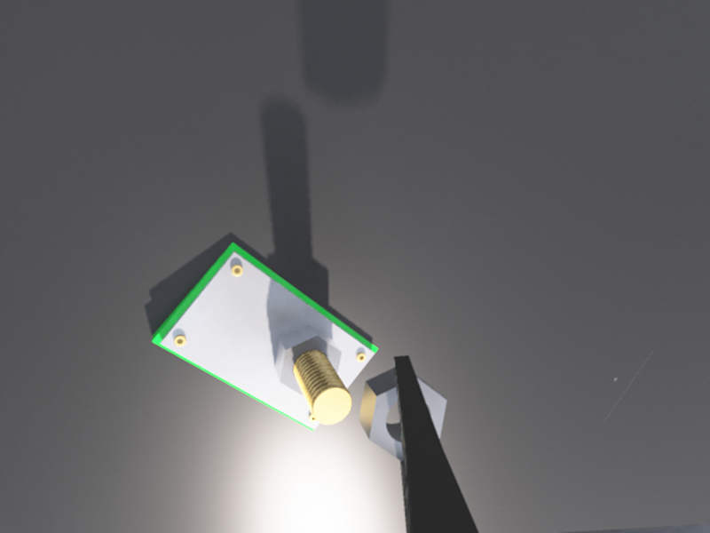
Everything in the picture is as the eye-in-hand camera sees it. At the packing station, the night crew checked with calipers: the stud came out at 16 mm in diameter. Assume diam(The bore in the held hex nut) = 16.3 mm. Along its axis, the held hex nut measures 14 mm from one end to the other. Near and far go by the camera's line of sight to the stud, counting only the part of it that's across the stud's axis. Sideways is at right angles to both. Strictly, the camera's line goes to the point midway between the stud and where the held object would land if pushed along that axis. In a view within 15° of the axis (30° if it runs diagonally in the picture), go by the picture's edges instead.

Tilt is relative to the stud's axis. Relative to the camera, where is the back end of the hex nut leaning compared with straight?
Toward the camera
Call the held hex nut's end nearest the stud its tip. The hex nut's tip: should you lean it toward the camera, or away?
toward
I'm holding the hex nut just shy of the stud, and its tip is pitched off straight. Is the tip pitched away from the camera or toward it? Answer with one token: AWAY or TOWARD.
AWAY
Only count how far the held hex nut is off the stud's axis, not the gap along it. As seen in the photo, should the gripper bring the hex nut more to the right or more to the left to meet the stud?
It should bring it more to the left.
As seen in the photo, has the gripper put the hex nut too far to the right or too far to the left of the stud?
It has put it too far to the right.
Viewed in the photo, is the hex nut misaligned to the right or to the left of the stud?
Right
